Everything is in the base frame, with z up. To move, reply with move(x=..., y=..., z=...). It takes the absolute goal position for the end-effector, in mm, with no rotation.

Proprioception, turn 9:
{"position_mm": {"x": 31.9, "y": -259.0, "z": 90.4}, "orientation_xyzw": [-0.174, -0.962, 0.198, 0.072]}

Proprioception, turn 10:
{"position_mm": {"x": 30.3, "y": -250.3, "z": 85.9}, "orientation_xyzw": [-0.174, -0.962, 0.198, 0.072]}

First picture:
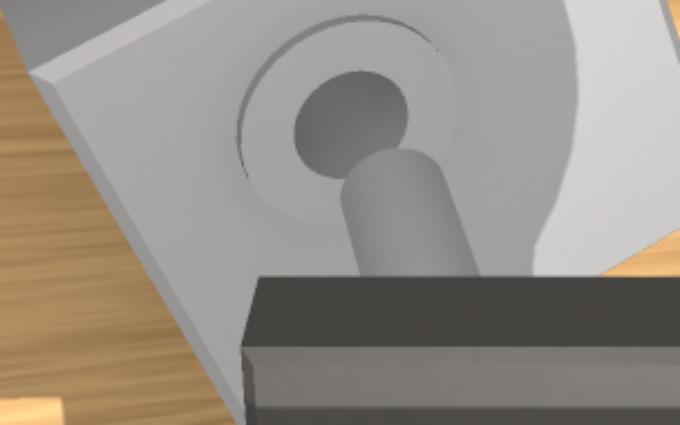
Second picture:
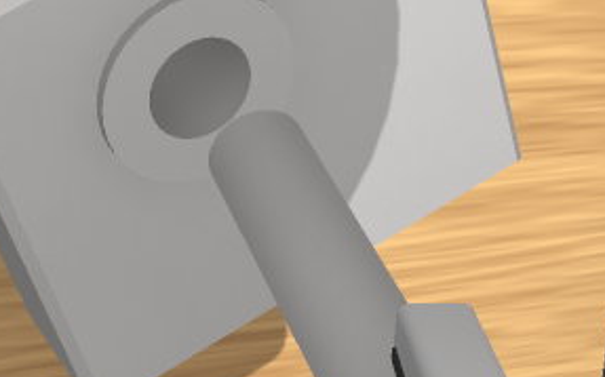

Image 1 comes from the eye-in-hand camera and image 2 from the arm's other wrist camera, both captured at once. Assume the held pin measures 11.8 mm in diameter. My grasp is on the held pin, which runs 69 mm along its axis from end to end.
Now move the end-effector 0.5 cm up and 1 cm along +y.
move(x=30.3, y=-240.3, z=90.9)
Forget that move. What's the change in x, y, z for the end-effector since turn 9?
{"x": -1.6, "y": 8.7, "z": -4.5}
